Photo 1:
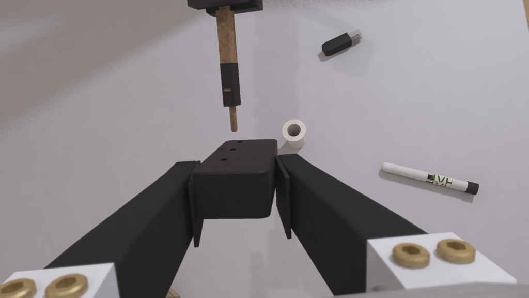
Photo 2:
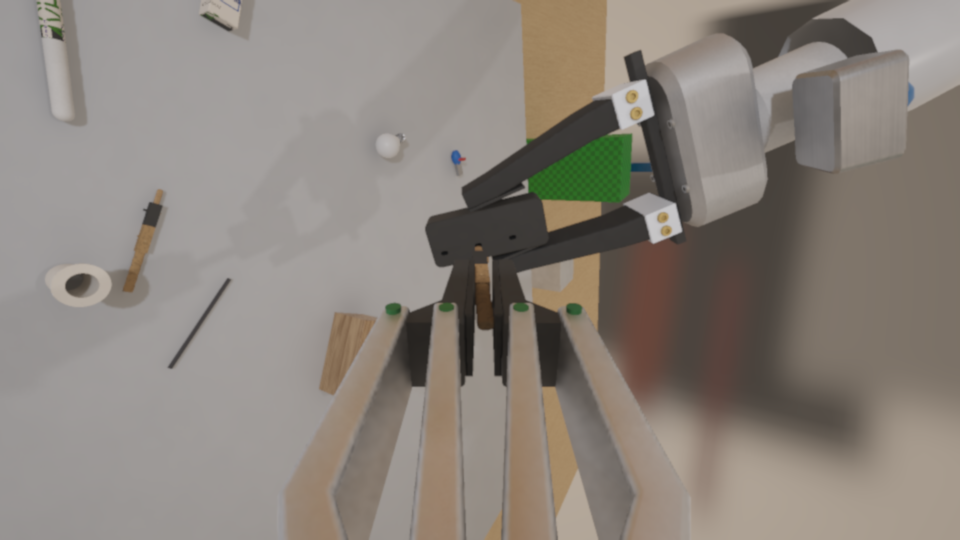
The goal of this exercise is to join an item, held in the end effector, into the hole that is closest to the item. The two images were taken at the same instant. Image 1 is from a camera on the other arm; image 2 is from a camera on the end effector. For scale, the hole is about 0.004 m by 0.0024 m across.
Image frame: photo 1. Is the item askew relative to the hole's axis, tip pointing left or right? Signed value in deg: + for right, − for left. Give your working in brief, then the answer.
Tip at [234, 132]
30 mm back along its center line: [228, 59]
If it were straight, that would be at [229, 59]
The difference has a component of 1.2 px left
At about 2.47 px/mm, that's 1.2 / 2.47 = 0.5 mm
Its back end leans asin(0.5 / 30) = 1° that way, so its tip points right
=> 1

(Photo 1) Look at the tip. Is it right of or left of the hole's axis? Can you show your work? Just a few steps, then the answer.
Tip at [234, 132], hole at [232, 149]
Gap along the axis ≈ 7.6 mm
Pushed straight in, it lands at [235, 149]
Its miss has a component of 2.7 px right
Scale that way ≈ 2.35 px/mm
Offset = 2.7 / 2.35 = 1.1 mm
=> Right
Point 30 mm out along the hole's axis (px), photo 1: [228, 78]
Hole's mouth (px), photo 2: [478, 245]
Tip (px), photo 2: [478, 247]
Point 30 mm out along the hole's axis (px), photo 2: [479, 265]
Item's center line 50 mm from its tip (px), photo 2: [482, 289]
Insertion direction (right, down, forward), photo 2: [-0.03, -0.38, 0.92]
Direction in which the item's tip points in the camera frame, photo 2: [-0.04, -0.39, 0.92]
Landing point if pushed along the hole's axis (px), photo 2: [478, 243]
